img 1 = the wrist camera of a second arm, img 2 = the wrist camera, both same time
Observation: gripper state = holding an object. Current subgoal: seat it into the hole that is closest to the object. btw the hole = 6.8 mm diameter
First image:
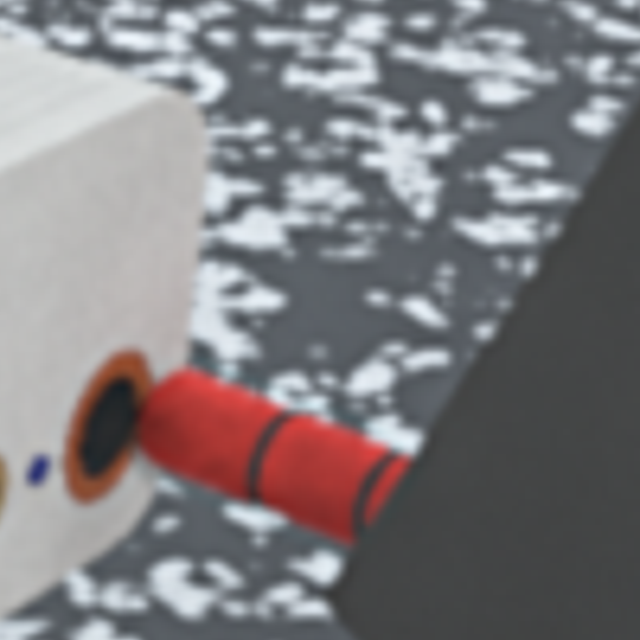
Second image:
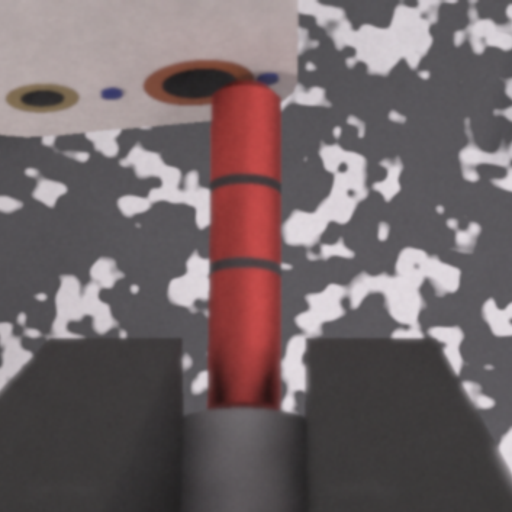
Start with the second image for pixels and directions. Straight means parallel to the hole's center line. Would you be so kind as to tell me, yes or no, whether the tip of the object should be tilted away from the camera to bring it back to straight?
No

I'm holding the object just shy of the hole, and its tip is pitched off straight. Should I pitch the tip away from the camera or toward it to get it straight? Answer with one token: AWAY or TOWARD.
TOWARD

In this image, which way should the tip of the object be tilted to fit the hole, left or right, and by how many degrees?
Left, 5.7 degrees

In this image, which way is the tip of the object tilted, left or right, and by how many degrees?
Right, 5.7 degrees

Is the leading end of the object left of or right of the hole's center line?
Right

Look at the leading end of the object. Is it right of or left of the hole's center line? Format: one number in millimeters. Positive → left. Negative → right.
-4.2
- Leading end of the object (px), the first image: [159, 412]
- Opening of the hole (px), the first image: [108, 426]
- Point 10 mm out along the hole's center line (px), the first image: [249, 480]
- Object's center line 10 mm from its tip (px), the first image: [291, 464]
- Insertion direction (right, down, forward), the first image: [-0.80, -0.26, 0.54]
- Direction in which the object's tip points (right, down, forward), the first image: [-0.73, -0.25, 0.63]
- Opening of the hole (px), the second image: [199, 83]
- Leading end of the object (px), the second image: [246, 90]
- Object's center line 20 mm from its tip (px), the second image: [244, 306]
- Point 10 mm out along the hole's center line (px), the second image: [209, 190]
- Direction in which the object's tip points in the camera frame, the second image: [0.00, -0.98, 0.18]
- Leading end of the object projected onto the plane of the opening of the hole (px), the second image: [245, 79]
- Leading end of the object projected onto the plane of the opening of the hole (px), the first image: [144, 406]

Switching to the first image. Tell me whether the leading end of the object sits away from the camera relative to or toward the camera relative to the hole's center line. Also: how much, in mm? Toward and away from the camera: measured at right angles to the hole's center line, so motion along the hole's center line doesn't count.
3.7 mm away

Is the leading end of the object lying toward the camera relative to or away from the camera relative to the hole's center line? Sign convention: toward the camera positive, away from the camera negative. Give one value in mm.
-3.7
